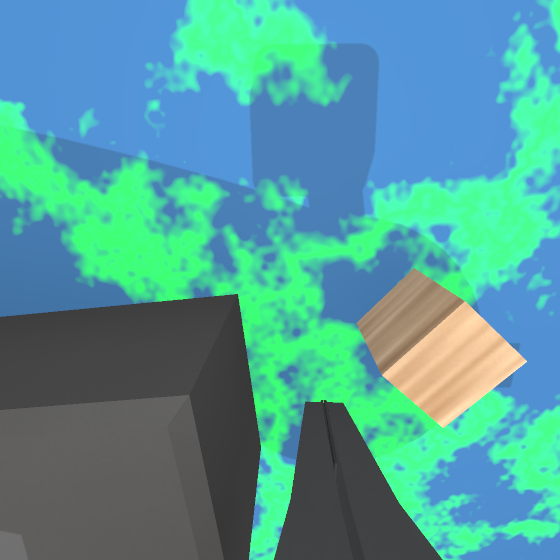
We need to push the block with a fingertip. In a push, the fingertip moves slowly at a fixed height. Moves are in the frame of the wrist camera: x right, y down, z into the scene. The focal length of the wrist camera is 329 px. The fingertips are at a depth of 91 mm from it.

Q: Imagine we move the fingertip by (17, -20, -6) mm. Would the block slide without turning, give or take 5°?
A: No.

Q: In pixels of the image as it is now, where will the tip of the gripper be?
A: (391, 348)

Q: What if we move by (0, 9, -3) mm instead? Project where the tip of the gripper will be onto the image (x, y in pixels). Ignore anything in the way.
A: (324, 456)
